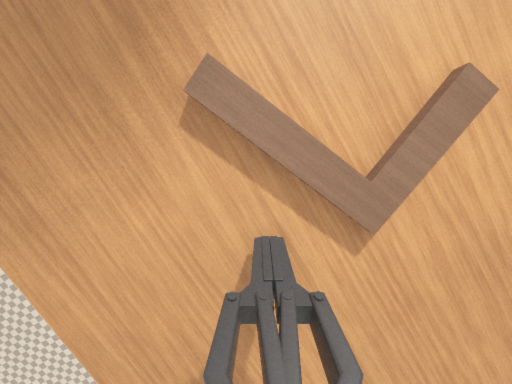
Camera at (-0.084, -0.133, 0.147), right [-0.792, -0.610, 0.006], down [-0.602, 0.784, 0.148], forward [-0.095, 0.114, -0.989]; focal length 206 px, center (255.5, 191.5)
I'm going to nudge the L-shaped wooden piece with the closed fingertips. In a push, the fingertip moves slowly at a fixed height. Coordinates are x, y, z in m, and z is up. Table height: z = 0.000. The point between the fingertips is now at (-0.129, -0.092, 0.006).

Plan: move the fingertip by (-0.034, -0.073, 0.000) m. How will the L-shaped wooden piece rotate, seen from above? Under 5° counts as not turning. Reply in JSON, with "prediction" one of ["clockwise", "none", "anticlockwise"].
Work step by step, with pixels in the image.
The push goes from (268, 244) to (372, 193).
In the image, it goes mostly right.
The center of mass is at (342, 145).
The push's line passes below the center of mass.
Pushing right, below the center of mass, turns it counterclockwise.
Answer: {"prediction": "anticlockwise"}
